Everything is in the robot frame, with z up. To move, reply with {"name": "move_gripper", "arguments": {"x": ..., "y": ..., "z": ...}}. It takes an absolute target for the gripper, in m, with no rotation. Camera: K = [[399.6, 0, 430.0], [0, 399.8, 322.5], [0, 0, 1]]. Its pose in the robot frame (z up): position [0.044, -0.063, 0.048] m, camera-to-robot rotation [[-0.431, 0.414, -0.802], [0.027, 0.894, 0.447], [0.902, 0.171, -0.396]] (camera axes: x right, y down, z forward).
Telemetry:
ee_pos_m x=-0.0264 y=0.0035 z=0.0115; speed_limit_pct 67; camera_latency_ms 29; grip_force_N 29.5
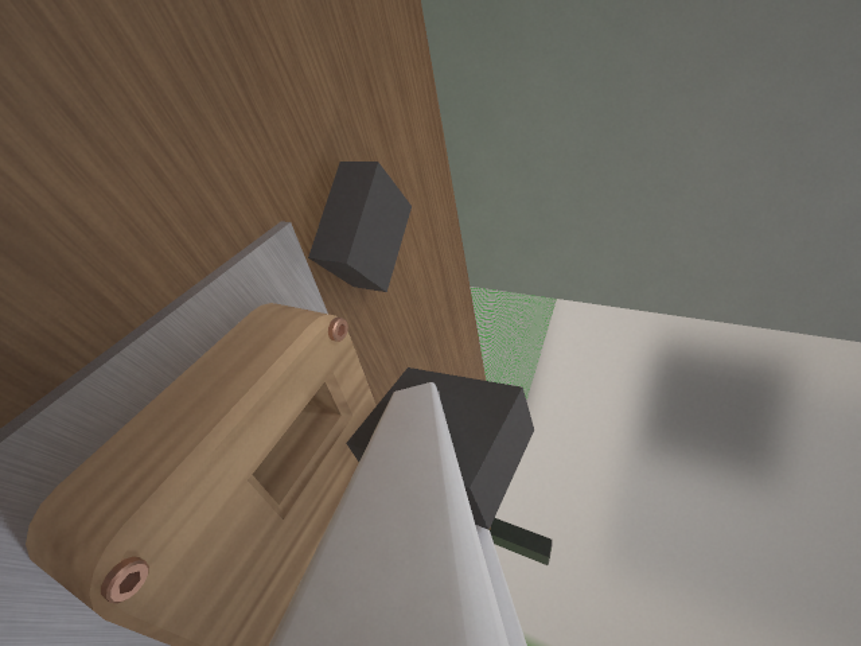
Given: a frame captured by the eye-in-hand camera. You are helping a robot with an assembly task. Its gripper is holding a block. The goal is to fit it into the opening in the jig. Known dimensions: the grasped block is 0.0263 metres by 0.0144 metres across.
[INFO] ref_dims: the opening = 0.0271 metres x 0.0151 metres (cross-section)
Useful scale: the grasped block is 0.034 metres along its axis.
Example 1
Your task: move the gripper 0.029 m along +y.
{"name": "move_gripper", "arguments": {"x": -0.0264, "y": 0.0325, "z": 0.0115}}
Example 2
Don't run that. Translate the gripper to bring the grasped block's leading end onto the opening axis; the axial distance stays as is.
{"name": "move_gripper", "arguments": {"x": -0.0117, "y": 0.0037, "z": 0.0115}}
